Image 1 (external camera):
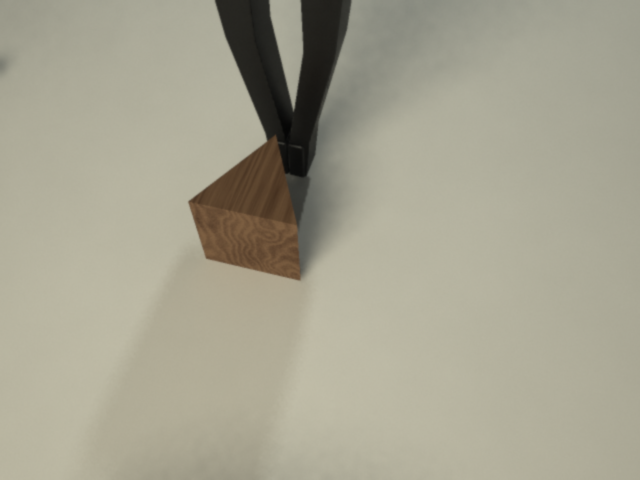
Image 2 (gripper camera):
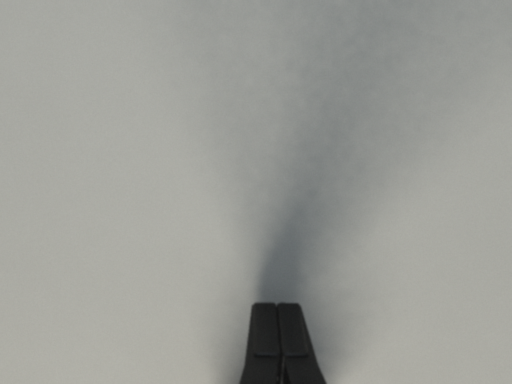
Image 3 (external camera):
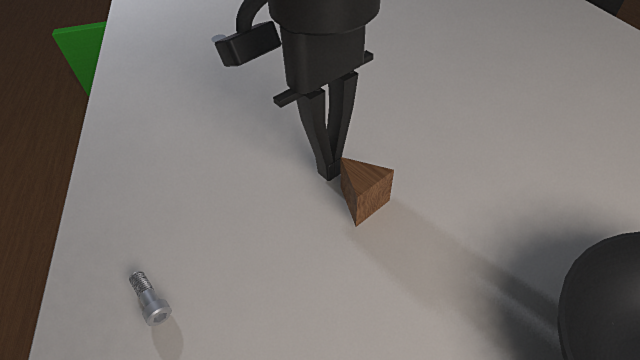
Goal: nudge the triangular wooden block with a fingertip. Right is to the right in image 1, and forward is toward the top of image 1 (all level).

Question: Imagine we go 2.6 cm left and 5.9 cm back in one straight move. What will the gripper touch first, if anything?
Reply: The triangular wooden block
